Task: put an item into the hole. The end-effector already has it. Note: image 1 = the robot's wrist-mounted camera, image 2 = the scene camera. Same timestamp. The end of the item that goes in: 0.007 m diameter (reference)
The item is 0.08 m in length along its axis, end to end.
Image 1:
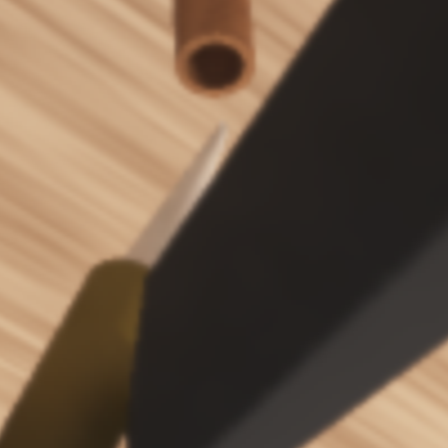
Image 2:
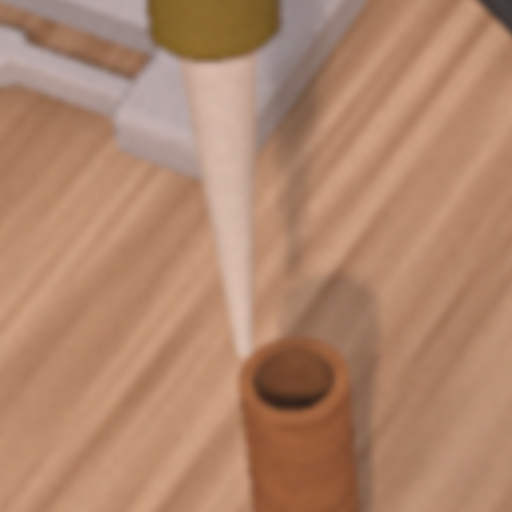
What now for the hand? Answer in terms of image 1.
Swing the item's rear end 19° right and 5° away from the camera, pivoting on its leading end. Shift the item 0.6 mm left and 4.4 mm toward the camera. Then guide it straight in.
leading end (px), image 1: (223, 126)
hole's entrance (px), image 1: (215, 66)
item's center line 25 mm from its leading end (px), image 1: (158, 251)
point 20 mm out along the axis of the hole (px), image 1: (221, 171)
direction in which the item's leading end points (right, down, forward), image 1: [0.36, -0.71, 0.61]
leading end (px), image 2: (244, 352)
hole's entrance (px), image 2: (293, 379)
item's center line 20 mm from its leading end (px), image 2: (227, 161)
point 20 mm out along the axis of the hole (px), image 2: (280, 242)
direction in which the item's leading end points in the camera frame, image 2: [-0.01, 0.89, 0.45]
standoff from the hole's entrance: 6.7 mm
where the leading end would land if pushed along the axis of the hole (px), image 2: (249, 396)
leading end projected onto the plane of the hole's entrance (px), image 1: (221, 93)
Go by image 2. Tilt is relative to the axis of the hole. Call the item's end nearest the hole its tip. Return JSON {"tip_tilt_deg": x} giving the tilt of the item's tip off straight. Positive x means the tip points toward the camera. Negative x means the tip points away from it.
{"tip_tilt_deg": 20}
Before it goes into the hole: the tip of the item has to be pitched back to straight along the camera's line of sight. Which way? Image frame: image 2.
Away from the lens
